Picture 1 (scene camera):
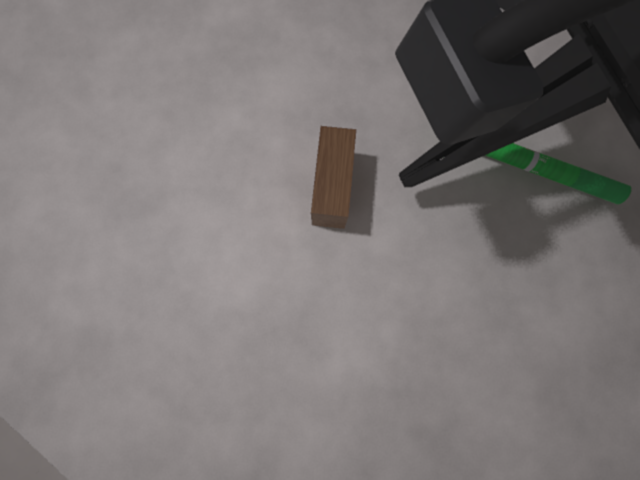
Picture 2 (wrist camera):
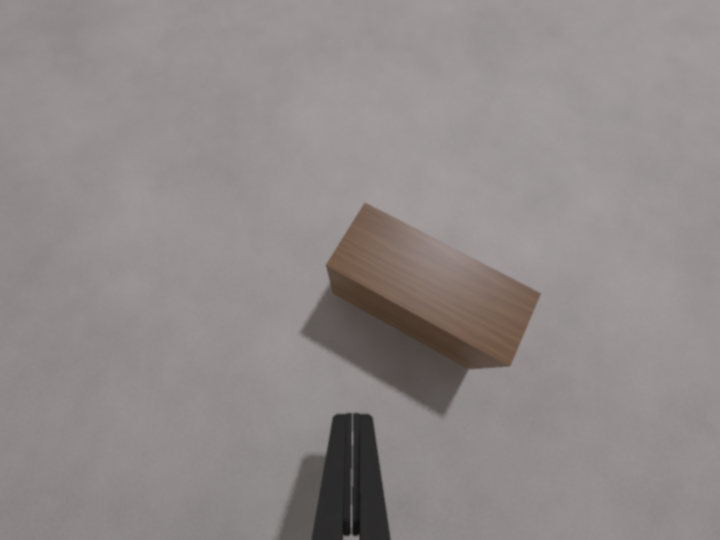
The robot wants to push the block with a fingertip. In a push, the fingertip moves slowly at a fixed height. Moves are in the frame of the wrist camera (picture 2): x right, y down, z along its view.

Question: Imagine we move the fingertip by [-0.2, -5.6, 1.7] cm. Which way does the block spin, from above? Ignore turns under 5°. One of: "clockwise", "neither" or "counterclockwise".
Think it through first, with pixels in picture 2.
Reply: The push goes from [352, 421] to [348, 238].
In picture 2, it goes mostly up.
The center of mass is at [421, 293]. Projected to the push's height, it's at [429, 283].
The push's line passes left of the center of mass.
Pushing up, left of the center of mass, turns it clockwise.
Answer: clockwise

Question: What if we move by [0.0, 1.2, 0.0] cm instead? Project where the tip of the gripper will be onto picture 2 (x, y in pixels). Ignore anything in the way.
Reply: [352, 461]

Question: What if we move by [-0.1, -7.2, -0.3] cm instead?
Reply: [348, 177]

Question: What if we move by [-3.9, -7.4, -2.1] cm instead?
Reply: [189, 149]

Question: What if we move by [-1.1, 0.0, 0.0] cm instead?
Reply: [315, 421]
